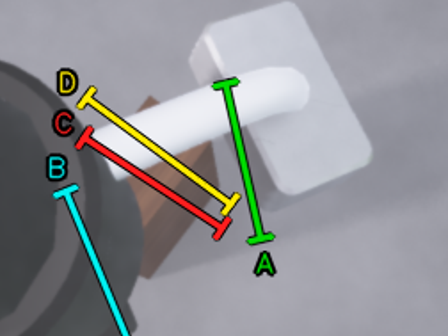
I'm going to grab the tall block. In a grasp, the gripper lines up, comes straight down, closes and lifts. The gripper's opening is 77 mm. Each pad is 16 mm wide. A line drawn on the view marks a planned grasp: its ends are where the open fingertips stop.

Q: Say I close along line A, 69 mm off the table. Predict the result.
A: The fingers miss it, and close on air.
